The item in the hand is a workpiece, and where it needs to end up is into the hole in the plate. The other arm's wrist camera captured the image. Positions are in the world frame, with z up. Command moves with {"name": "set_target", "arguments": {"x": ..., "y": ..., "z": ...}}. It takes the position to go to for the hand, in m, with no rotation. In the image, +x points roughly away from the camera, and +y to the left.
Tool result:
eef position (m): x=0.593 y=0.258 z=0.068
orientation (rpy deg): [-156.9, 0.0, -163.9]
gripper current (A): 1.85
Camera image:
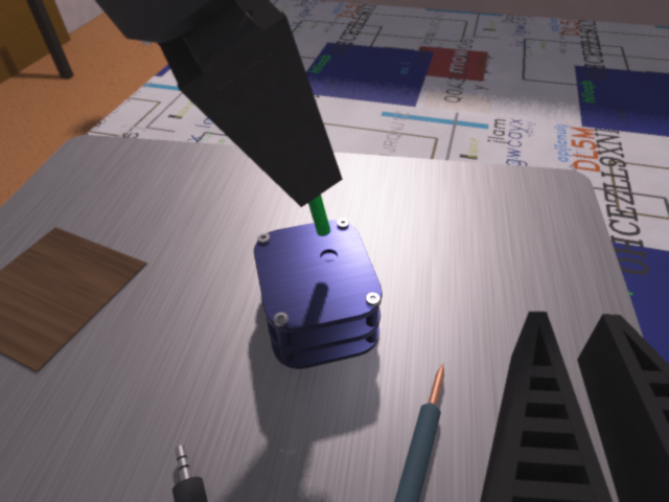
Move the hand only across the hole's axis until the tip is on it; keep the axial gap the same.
{"name": "set_target", "arguments": {"x": 0.594, "y": 0.256, "z": 0.068}}
